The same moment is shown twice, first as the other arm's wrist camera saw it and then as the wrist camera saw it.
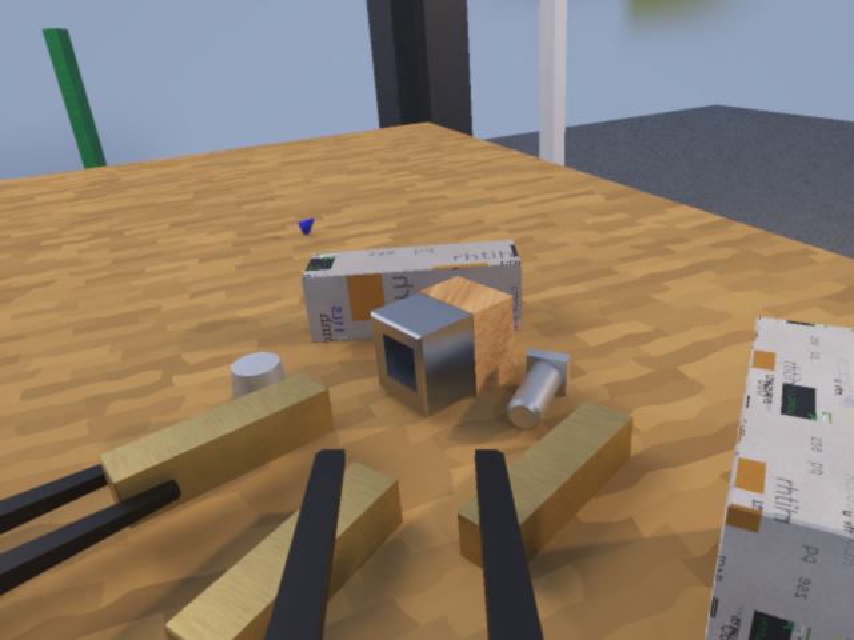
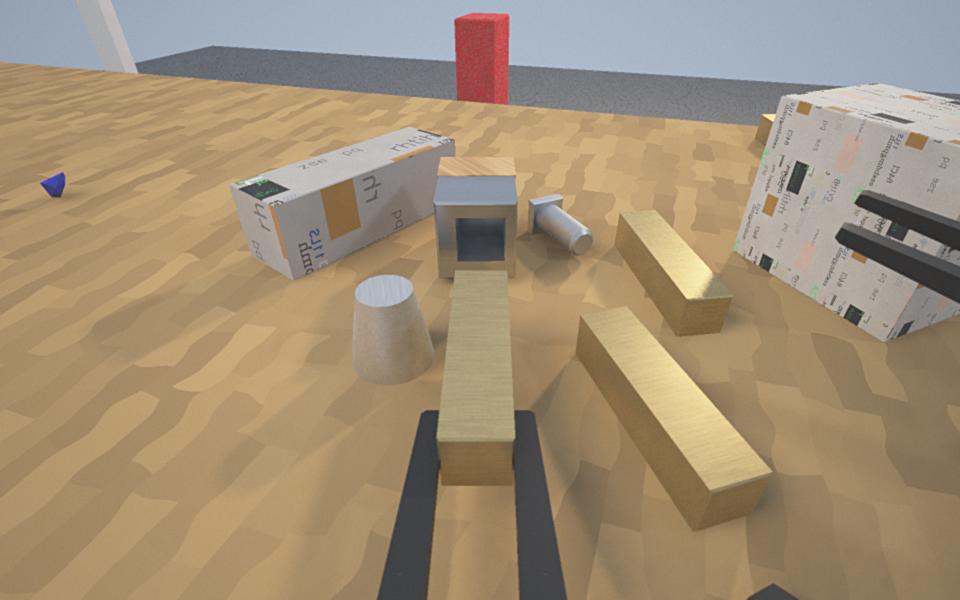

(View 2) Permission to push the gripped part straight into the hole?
Yes. It's lined up and straight, so push it straight in.
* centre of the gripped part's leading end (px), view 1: (319, 400)
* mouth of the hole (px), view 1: (399, 363)
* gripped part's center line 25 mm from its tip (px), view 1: (267, 423)
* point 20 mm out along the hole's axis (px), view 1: (365, 378)
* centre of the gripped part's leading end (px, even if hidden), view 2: (481, 291)
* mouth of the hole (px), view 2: (480, 240)
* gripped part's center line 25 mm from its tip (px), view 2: (480, 328)
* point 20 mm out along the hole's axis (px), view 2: (480, 261)
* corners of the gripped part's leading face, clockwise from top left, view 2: (456, 270), (505, 270), (504, 310), (458, 310)
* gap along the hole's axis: 45 mm
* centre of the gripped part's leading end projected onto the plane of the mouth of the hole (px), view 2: (482, 239)
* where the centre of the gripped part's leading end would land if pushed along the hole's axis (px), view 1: (400, 363)
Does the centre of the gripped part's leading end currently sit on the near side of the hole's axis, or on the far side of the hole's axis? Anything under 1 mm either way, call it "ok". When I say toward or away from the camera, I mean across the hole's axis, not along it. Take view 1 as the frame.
ok
